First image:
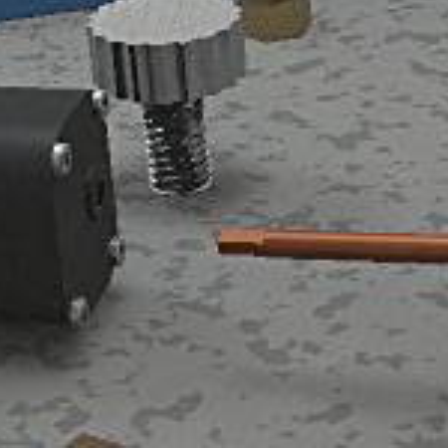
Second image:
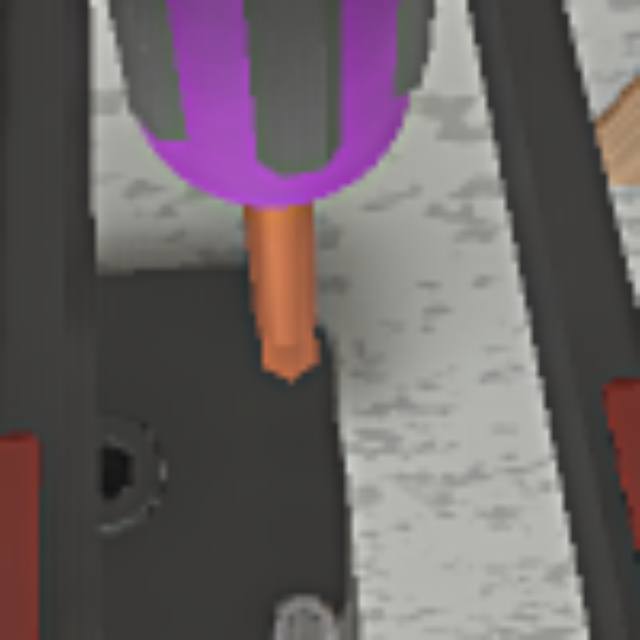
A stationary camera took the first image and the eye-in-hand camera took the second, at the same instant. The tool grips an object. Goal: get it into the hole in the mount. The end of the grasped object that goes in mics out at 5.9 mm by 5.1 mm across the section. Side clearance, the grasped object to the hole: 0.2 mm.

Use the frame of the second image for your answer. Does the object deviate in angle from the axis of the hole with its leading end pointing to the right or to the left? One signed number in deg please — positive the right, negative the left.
-0.6

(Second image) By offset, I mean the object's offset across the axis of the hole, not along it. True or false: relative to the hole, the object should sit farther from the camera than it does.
True

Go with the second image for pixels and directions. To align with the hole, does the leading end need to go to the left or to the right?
Left

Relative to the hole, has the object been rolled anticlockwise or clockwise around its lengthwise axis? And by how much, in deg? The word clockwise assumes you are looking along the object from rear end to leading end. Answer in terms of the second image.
Hard to tell from this view: somewhere between 4.0 degrees clockwise and 25.0 degrees anticlockwise. I'd look again from closer, or from another side.

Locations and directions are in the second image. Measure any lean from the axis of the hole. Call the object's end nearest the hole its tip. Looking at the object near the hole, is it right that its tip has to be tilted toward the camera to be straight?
Yes
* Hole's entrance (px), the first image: (101, 194)
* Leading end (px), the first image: (220, 242)
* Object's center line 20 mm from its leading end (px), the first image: (315, 245)
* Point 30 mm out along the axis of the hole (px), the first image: (233, 201)
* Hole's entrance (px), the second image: (107, 469)
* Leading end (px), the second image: (288, 351)
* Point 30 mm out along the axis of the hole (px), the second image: (70, 366)
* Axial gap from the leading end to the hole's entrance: 32.4 mm
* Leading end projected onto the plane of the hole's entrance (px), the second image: (301, 465)
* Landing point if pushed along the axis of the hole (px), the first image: (72, 232)

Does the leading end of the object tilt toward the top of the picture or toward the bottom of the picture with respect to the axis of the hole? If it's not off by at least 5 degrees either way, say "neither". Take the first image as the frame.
neither
